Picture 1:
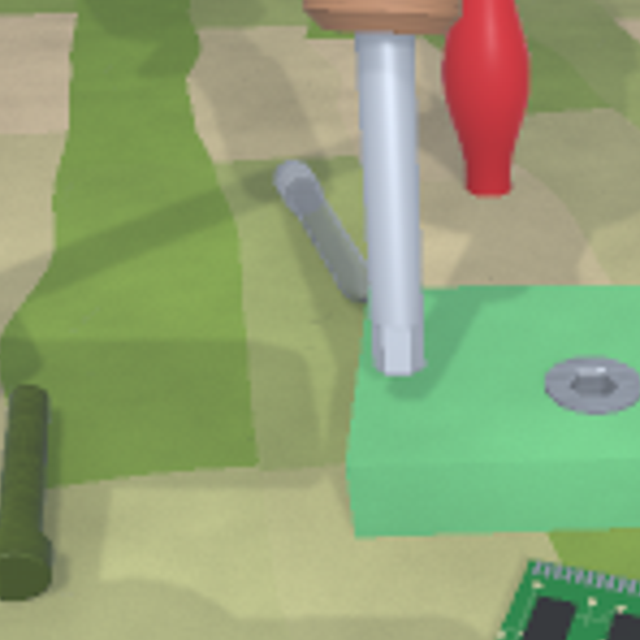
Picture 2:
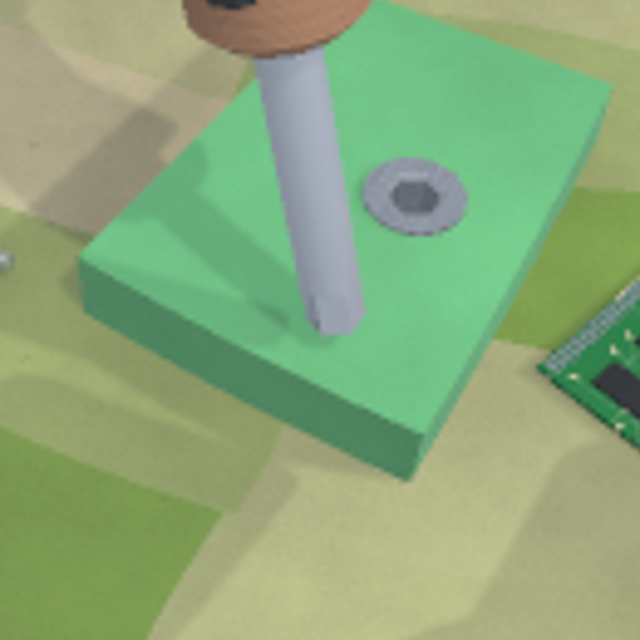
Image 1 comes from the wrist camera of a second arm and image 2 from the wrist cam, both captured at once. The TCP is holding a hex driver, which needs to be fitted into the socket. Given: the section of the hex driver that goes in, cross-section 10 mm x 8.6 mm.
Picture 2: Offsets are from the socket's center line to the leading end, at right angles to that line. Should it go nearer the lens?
No

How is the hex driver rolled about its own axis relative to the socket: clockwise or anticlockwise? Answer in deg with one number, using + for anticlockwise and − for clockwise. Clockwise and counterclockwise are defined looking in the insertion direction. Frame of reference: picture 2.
+0.3

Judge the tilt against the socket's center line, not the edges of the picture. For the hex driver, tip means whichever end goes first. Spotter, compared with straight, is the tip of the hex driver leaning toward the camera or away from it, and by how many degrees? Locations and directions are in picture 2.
Toward the camera, 6.0°

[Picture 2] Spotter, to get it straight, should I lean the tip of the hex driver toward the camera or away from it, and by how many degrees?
Away from the camera, 6.0°

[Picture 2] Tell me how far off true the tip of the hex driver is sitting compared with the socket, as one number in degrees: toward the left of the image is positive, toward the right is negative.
-13.2°

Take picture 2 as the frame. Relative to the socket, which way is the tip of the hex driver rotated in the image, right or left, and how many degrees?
Right, 13.2 degrees
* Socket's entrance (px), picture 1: (593, 382)
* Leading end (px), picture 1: (399, 370)
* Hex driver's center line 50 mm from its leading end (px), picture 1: (387, 94)
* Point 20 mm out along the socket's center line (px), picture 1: (599, 294)
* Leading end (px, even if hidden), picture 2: (337, 319)
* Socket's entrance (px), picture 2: (415, 193)
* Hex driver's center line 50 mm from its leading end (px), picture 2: (292, 76)
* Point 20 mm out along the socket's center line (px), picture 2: (429, 120)
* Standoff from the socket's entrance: 6 mm
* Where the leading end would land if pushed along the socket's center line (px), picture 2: (334, 338)
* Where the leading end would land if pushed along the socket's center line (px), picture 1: (401, 394)

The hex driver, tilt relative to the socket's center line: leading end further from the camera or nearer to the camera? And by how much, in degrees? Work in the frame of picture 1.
Nearer, 14.5°

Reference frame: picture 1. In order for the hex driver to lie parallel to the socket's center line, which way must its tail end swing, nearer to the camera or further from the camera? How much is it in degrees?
Nearer, 14.5°
